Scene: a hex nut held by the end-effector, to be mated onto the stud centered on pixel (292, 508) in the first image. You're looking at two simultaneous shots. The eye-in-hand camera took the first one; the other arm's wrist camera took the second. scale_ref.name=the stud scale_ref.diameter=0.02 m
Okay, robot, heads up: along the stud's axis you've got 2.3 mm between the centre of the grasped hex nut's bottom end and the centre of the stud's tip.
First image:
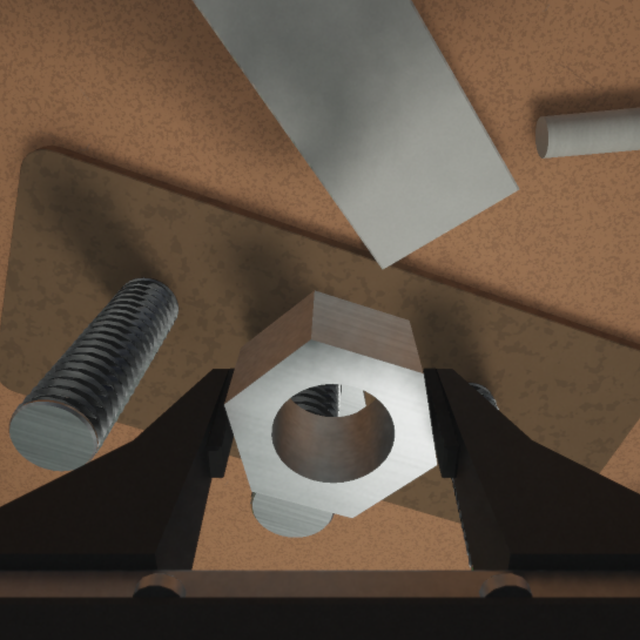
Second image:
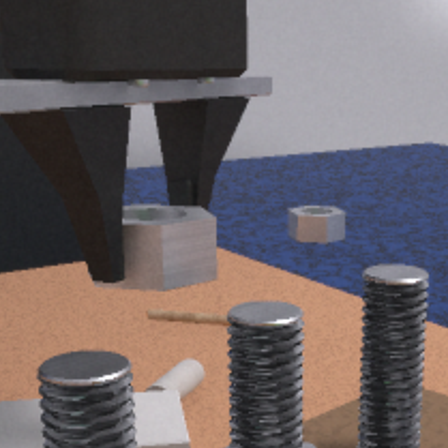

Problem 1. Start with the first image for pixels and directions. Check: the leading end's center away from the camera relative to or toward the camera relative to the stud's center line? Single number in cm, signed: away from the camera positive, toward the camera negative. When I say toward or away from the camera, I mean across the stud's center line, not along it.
-3.9

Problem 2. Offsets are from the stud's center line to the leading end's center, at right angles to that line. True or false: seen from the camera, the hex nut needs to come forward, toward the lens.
False

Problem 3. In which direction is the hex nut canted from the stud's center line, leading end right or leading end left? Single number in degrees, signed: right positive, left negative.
-2

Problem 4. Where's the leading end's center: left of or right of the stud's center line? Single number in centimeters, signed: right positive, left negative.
0.6

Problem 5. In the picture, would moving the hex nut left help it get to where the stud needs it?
Yes
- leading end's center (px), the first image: [333, 374]
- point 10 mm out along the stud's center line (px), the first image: [287, 548]
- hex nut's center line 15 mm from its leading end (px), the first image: [333, 427]
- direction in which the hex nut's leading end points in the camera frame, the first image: [0.00, -0.37, 0.93]
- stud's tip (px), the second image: [265, 310]
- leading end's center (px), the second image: [151, 276]
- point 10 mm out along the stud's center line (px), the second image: [265, 272]
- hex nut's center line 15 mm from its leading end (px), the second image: [149, 221]
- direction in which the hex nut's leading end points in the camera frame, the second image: [-0.02, 0.95, 0.30]
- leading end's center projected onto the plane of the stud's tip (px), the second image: [152, 284]
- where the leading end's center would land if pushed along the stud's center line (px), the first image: [333, 367]
